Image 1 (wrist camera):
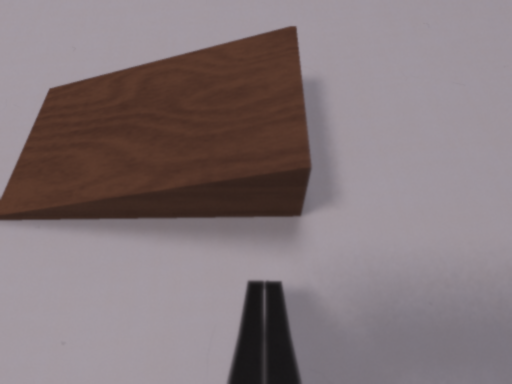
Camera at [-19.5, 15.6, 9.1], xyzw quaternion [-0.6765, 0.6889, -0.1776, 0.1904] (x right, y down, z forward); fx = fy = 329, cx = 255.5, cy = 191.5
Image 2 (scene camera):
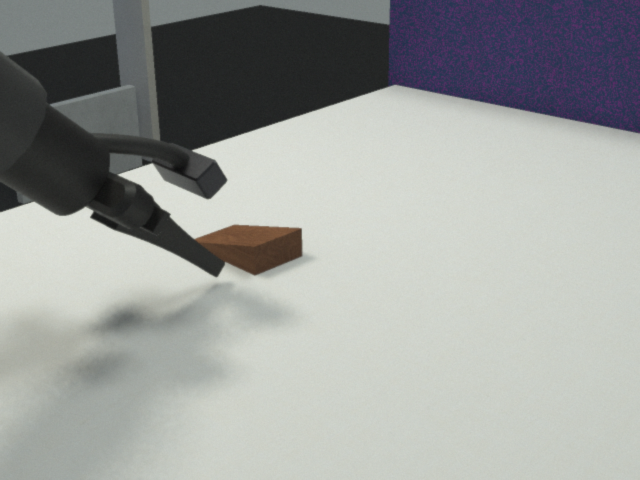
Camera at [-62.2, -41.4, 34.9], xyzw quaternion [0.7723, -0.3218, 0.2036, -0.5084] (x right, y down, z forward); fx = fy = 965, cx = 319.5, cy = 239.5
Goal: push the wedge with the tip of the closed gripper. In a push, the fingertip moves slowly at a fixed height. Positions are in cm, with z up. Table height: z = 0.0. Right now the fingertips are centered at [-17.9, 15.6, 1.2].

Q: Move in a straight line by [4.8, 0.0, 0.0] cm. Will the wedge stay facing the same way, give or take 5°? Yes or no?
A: No
